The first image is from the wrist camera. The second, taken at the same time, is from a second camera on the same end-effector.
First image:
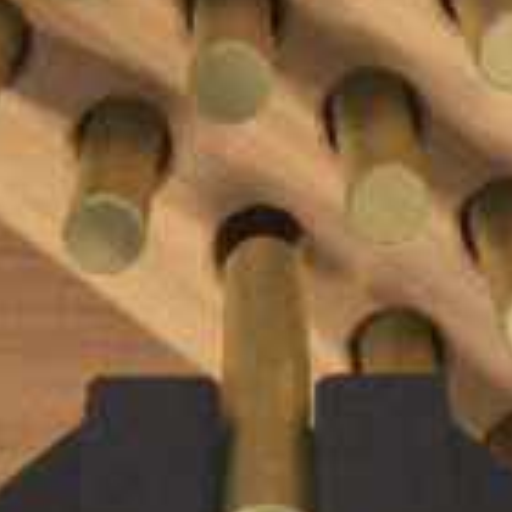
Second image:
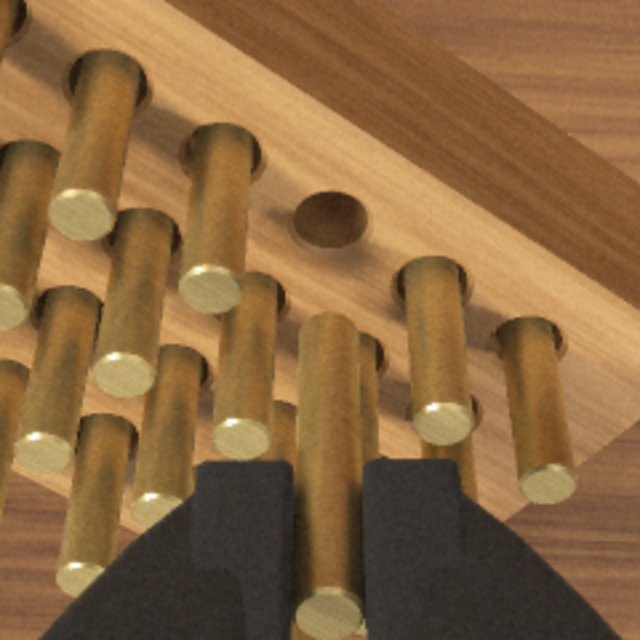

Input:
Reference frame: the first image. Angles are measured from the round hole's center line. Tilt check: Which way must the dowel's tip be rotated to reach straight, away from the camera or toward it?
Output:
The tip must be rotated 6° away from the camera.
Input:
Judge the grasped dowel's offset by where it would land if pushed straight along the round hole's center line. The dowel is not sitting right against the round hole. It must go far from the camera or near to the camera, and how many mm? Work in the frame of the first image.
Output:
Far from the camera, by 3.4 mm.
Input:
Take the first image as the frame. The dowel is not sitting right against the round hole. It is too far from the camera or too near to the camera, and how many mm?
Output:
Too near to the camera, by 3.4 mm.
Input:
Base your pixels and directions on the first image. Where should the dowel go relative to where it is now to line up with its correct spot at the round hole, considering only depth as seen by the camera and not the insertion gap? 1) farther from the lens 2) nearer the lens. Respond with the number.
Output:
1
